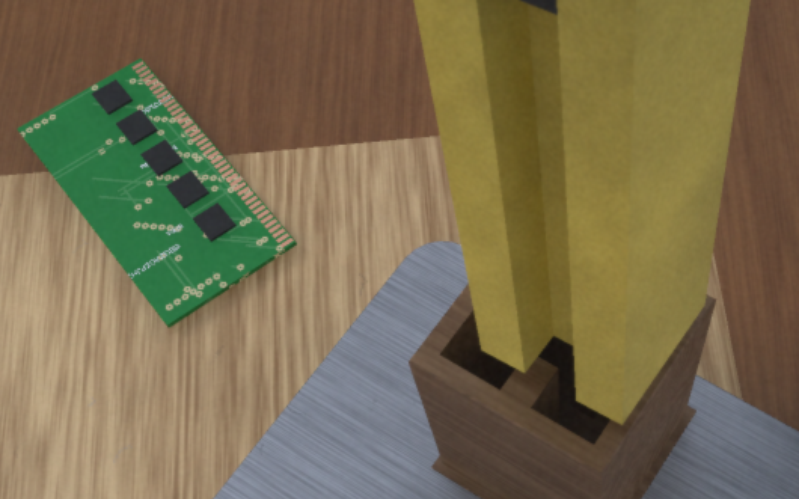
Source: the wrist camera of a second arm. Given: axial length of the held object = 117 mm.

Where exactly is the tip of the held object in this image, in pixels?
(594, 327)

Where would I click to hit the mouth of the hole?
(564, 329)

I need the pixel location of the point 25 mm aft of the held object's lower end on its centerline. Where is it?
(593, 240)

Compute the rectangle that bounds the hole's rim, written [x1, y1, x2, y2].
[443, 232, 683, 435]

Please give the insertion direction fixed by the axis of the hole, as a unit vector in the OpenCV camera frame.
[-0.01, 0.38, 0.93]

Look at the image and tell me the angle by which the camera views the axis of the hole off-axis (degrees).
28

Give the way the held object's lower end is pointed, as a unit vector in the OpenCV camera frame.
[0.02, 0.48, 0.88]

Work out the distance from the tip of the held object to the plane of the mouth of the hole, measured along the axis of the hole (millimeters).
5

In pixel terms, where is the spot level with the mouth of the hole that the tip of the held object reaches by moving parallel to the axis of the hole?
(593, 340)

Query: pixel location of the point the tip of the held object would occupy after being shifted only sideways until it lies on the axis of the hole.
(564, 316)

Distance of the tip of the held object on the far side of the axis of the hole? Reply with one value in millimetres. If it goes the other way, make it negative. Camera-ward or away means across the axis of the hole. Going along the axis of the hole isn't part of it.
-2

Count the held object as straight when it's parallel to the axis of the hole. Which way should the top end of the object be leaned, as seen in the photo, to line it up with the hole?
Right

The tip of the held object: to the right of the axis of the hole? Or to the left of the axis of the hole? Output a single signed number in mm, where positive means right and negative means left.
+6

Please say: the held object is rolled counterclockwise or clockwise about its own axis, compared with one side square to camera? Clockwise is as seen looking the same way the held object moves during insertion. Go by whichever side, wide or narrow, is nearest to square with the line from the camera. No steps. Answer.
Clockwise

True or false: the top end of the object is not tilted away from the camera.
False

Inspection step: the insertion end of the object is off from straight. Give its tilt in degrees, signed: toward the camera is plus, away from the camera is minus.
7°
